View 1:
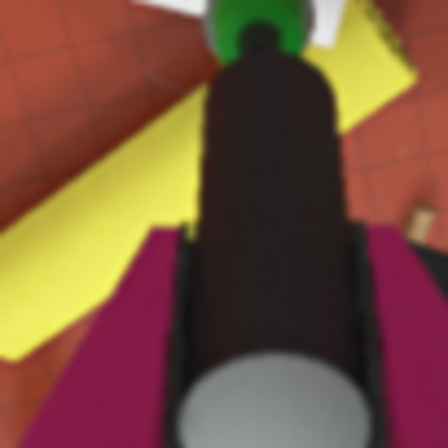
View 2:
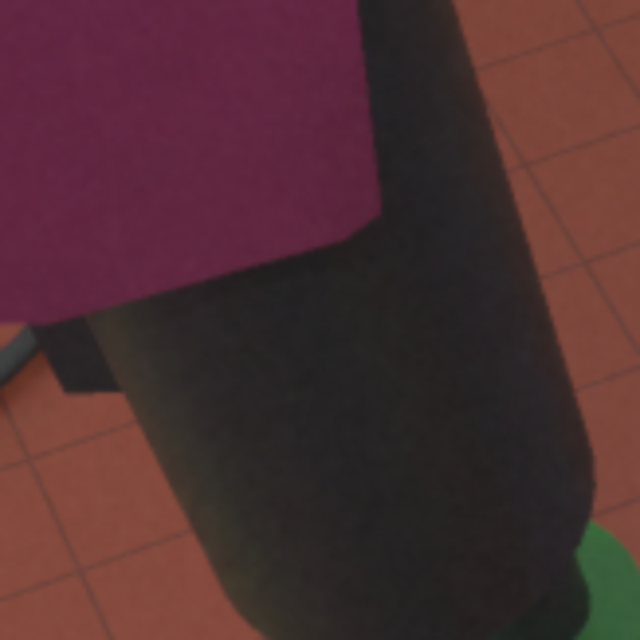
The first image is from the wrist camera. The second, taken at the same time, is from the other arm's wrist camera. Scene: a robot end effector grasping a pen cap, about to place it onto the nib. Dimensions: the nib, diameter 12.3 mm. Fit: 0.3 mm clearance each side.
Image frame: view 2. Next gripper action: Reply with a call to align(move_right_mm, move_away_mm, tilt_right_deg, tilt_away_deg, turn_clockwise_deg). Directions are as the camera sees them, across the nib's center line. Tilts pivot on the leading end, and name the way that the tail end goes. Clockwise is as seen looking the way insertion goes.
align(4.8, 1.8, 10, 1, 0)
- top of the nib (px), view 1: (260, 59)
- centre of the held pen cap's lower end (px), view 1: (270, 109)
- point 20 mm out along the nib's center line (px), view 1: (261, 118)
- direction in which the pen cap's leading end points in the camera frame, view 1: [0.00, -0.56, 0.83]
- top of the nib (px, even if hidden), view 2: (516, 518)
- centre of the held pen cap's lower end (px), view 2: (402, 504)
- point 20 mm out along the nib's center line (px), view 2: (497, 198)
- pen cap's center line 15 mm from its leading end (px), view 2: (309, 275)
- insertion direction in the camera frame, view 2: [0.01, 0.57, 0.82]
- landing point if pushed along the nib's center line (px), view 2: (408, 560)
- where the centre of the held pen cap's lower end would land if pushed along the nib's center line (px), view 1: (270, 97)
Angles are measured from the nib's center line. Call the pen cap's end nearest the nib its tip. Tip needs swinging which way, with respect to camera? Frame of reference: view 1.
Away from the camera.
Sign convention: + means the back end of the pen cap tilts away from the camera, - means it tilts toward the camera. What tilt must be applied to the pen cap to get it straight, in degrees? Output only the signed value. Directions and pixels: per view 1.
-9.7
